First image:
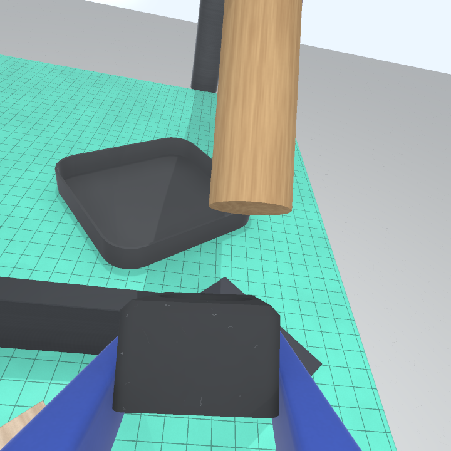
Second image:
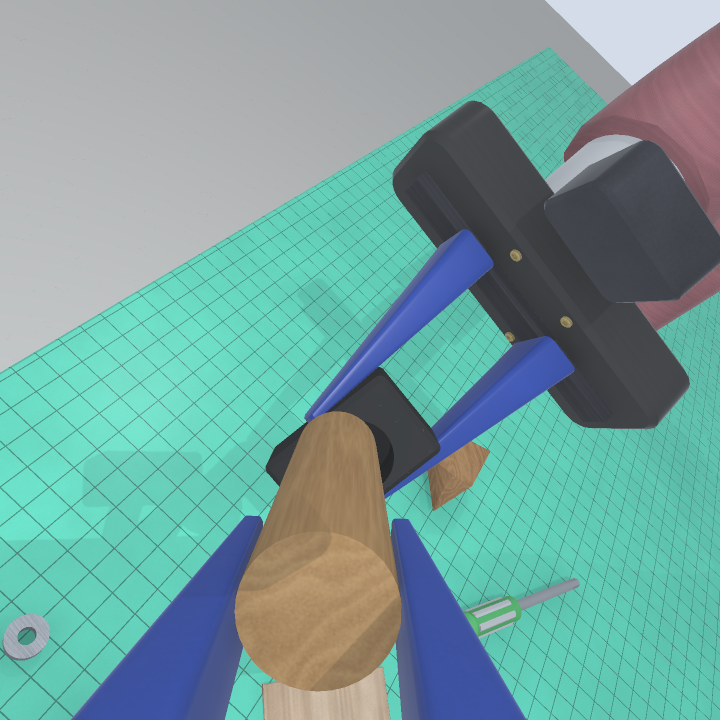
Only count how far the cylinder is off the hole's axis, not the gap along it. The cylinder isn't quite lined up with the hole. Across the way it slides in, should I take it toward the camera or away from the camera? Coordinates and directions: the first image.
away

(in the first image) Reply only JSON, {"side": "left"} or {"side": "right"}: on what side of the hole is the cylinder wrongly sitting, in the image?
{"side": "right"}

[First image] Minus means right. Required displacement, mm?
12.0 mm

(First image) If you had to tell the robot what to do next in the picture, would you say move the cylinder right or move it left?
I'd say move it left.

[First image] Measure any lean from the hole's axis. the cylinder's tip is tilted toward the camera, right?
no

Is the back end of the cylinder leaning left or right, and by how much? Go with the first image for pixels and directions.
Right, 2°

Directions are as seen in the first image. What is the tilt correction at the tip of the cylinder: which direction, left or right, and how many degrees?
Right, 2°
